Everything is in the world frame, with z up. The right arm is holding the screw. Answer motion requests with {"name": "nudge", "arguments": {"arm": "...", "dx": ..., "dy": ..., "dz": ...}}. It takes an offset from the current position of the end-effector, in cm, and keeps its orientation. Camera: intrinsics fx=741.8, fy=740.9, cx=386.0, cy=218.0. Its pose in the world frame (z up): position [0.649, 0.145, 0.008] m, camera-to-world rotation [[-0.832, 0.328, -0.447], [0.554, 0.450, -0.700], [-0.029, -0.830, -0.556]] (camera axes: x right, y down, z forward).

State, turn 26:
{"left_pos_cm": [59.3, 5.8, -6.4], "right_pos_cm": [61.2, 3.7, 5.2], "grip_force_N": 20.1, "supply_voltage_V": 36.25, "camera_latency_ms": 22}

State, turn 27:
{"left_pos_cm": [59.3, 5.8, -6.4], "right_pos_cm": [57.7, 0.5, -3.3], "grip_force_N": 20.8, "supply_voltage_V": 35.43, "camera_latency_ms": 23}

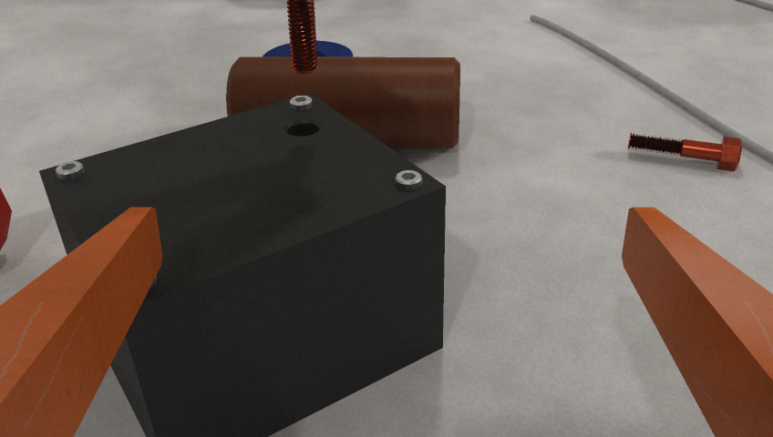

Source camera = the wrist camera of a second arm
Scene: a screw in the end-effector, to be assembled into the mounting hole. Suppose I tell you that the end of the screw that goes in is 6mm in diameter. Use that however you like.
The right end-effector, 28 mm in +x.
{"name": "nudge", "arguments": {"arm": "right", "dx": 2.8, "dy": 0.0, "dz": 0.0}}
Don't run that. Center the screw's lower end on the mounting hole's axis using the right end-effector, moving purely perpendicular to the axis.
{"name": "nudge", "arguments": {"arm": "right", "dx": 0.0, "dy": -0.3, "dz": 0.0}}
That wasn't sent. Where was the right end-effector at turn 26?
[61.2, 3.7, 5.2]
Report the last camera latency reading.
23 ms
